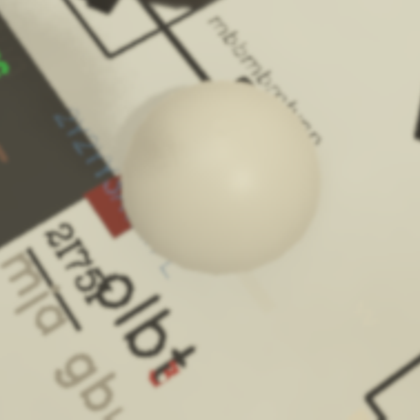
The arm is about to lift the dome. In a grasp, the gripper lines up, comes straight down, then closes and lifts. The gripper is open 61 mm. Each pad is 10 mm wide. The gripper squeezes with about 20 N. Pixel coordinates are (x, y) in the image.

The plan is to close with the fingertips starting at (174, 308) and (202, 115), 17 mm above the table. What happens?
A finger hits the dome on the way in.
